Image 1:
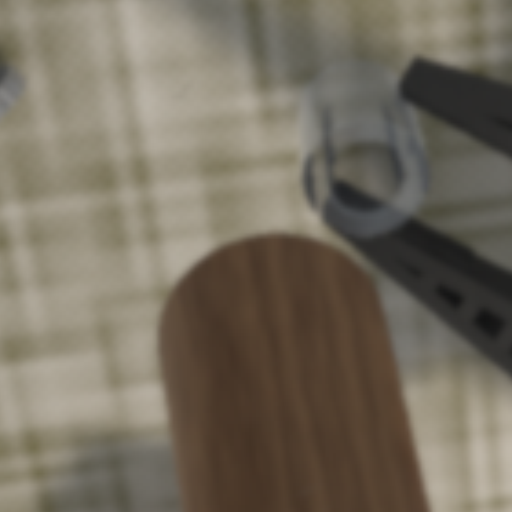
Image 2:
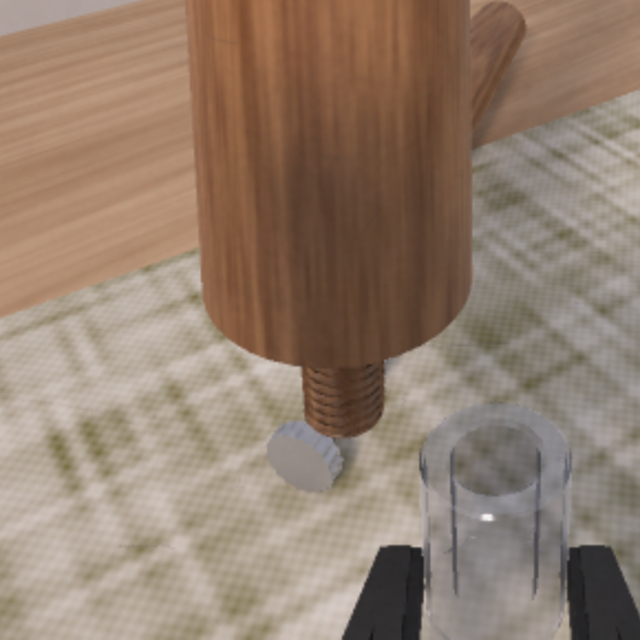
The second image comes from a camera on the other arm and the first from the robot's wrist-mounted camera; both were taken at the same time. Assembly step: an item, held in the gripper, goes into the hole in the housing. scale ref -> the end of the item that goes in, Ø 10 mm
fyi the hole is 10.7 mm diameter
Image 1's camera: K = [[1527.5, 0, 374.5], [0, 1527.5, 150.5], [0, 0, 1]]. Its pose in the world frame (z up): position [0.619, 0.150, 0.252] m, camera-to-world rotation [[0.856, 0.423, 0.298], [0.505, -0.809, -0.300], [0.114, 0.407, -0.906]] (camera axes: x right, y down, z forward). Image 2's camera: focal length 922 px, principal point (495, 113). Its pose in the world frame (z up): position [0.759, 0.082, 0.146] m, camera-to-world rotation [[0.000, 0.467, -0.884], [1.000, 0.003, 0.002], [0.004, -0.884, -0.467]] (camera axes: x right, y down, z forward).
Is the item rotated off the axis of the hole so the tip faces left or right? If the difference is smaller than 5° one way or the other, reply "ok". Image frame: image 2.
ok
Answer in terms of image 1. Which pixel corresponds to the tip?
(258, 264)
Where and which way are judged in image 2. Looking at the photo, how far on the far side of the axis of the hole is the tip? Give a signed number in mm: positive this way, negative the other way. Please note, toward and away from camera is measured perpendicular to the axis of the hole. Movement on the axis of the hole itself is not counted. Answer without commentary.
8.9
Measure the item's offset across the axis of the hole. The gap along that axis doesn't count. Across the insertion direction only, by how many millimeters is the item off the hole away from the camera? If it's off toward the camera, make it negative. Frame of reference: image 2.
+8.9 mm
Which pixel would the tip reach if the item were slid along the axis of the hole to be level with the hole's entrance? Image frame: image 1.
(258, 262)
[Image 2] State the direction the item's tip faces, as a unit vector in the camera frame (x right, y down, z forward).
[-0.05, 0.87, 0.48]
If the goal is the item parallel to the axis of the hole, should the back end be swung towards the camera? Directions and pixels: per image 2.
No
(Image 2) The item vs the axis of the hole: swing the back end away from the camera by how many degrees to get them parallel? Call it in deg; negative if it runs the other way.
4
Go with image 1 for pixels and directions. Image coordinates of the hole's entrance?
(366, 179)
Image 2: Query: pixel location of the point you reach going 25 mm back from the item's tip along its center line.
(339, 245)
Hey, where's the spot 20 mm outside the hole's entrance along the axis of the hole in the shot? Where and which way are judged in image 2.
(495, 315)
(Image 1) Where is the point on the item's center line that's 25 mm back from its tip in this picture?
(275, 351)
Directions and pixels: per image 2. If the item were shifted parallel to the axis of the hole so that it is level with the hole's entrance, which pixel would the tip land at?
(345, 412)
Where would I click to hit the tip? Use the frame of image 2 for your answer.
(344, 409)
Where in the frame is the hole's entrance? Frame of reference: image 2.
(495, 454)
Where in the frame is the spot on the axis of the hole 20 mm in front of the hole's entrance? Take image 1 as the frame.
(376, 242)
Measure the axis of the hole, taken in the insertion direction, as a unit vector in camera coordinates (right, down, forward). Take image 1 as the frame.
[-0.07, -0.39, 0.92]
